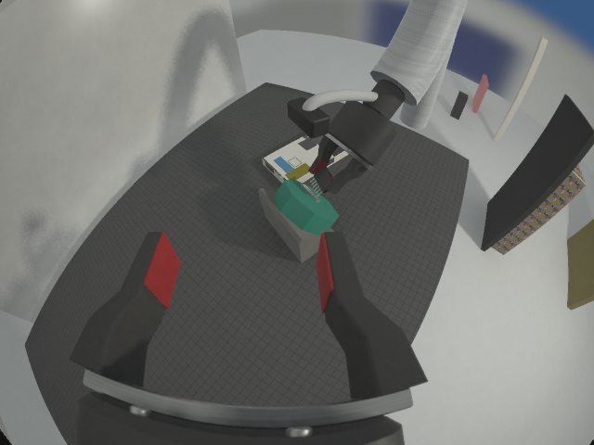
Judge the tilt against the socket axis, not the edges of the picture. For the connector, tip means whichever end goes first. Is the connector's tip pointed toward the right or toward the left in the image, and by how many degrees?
Toward the left, 12°
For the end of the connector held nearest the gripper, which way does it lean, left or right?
right
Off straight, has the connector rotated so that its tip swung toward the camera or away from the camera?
Away from the camera
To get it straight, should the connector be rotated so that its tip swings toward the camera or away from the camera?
Toward the camera
